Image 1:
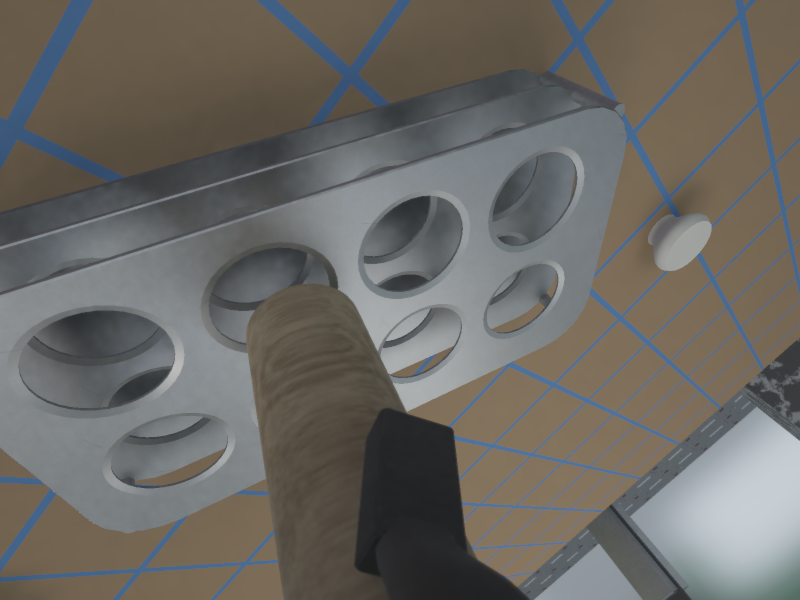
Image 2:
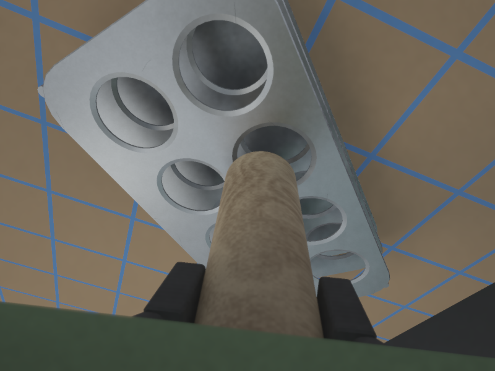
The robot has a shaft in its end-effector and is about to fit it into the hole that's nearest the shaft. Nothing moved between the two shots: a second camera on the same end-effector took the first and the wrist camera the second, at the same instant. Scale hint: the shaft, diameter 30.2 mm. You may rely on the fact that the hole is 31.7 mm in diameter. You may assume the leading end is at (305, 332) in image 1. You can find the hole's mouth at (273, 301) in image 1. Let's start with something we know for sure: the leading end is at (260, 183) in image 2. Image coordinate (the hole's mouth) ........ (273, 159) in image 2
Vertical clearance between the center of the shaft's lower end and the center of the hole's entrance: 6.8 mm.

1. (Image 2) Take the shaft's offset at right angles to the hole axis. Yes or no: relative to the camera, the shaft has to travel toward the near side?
Yes

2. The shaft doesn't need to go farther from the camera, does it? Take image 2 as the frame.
No, it doesn't.

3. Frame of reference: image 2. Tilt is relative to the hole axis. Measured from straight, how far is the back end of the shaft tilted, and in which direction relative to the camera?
9°, toward the camera

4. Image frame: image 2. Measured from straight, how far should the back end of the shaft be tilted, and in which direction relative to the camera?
9°, away from the camera

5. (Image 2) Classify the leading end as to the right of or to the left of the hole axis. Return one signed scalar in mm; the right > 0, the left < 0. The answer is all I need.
-4.6

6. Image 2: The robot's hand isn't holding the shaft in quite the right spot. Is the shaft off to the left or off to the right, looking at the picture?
It's off to the left.
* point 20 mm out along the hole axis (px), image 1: (297, 352)
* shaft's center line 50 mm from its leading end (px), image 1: (353, 487)
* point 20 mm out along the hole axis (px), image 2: (271, 190)
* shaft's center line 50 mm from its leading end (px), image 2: (258, 272)
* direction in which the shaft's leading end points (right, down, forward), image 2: [0.04, -0.53, 0.85]
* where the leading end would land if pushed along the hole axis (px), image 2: (261, 173)
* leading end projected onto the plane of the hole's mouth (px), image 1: (297, 316)

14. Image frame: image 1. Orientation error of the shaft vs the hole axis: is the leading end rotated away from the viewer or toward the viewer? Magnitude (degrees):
away, 8 degrees

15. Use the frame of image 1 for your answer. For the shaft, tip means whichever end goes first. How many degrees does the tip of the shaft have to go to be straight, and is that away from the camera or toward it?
8°, toward the camera
